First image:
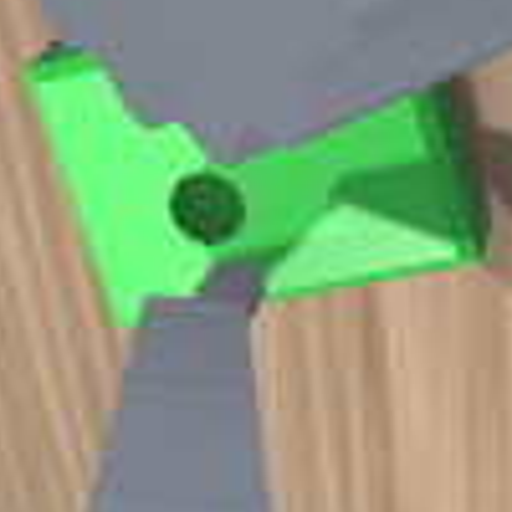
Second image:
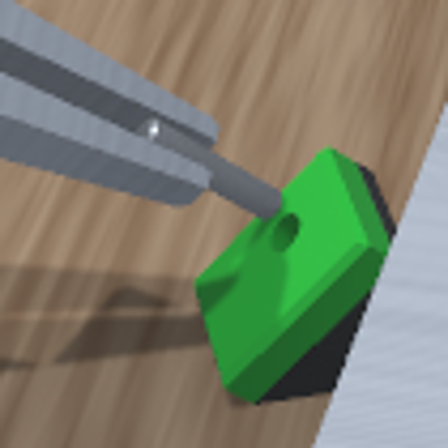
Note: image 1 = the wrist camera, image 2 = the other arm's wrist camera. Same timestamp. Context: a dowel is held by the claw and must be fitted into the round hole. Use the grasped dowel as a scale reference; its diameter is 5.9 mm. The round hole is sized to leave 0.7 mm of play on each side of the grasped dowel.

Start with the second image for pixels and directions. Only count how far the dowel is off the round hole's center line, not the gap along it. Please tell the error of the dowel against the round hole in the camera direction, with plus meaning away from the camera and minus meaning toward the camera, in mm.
+7.3 mm
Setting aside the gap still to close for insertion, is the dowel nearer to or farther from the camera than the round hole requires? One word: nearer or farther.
farther
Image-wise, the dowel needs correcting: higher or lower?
Lower
